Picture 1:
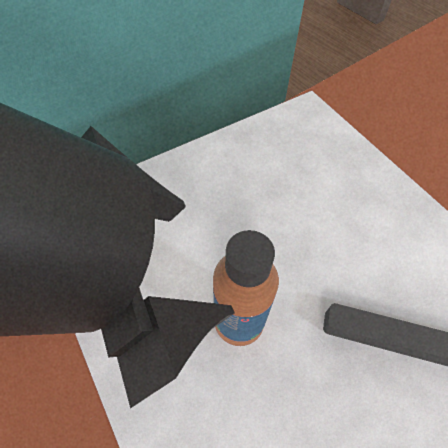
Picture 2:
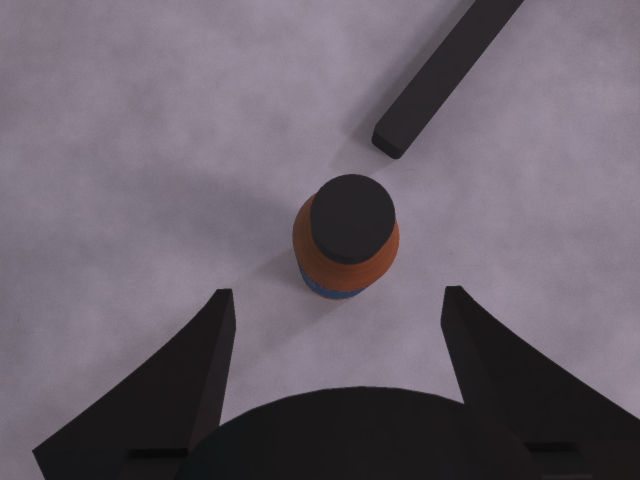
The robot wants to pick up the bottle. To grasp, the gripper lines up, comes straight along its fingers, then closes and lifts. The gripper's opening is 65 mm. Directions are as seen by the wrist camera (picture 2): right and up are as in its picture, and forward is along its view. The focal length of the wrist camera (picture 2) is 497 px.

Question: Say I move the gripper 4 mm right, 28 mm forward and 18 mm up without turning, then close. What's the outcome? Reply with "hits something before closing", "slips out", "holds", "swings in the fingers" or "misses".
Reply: holds

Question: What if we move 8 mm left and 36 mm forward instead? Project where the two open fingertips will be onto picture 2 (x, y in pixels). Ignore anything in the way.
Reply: (229, 294) and (398, 292)

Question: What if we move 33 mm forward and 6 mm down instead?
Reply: (249, 311) and (421, 309)

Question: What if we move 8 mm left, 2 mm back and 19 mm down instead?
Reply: (207, 371) and (418, 368)

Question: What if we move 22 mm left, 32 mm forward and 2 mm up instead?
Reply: (191, 289) and (364, 287)
